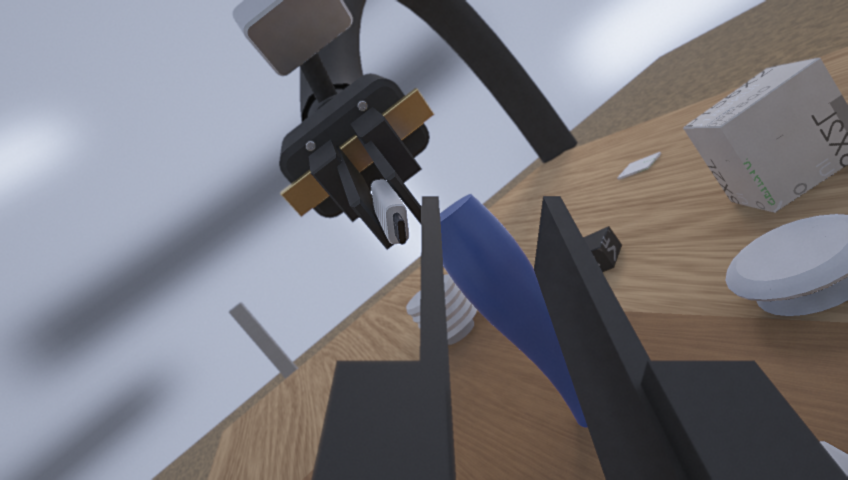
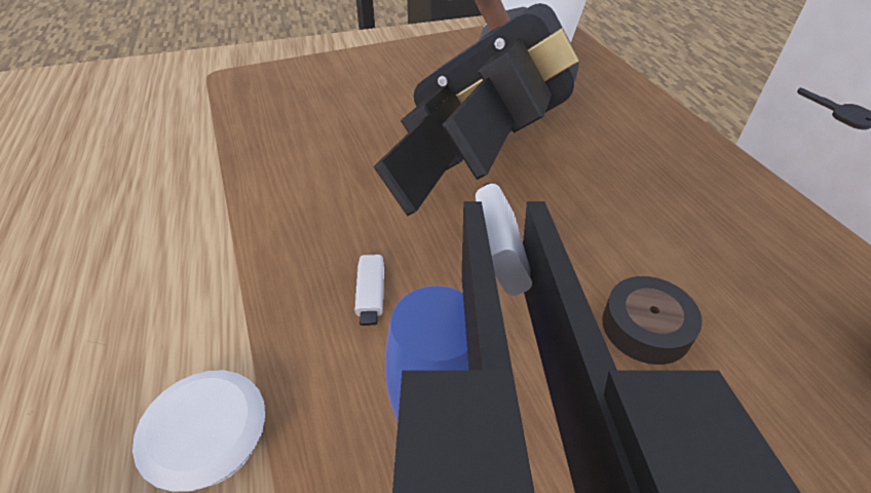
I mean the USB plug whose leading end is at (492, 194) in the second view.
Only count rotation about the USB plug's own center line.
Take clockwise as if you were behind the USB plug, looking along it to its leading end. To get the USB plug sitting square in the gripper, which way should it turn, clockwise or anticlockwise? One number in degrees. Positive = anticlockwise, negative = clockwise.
-30
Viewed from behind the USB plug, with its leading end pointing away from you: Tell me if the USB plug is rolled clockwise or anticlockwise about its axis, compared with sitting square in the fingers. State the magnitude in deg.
Anticlockwise, 30 degrees
